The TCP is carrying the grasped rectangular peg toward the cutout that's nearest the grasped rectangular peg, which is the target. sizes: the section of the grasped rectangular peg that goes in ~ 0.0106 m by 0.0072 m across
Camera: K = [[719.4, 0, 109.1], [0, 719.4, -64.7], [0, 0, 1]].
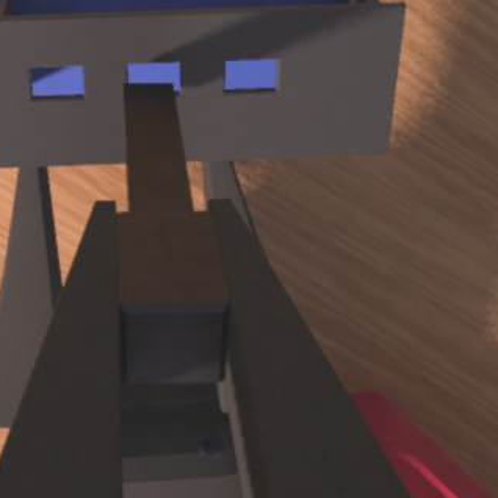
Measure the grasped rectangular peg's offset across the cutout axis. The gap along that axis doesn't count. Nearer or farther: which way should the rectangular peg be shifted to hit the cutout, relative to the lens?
Nearer
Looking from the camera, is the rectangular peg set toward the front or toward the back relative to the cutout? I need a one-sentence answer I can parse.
It is set toward the back.
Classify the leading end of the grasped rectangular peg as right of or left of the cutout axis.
Left
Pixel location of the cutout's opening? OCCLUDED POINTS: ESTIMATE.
(154, 80)
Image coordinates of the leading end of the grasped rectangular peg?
(147, 96)
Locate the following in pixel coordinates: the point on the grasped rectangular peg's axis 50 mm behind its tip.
(167, 285)
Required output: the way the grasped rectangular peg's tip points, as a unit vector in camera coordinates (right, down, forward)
[-0.01, -0.35, 0.94]
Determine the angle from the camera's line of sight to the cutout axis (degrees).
32.3°
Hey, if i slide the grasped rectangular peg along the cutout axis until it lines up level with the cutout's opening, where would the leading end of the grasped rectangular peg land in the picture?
(146, 85)
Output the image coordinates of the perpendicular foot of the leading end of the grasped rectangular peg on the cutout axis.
(155, 90)
